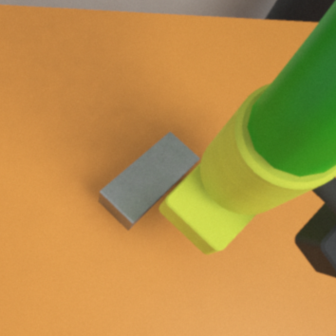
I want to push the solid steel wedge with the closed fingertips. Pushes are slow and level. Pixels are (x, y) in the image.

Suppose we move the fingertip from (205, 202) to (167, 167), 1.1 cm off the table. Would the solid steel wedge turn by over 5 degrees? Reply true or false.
true
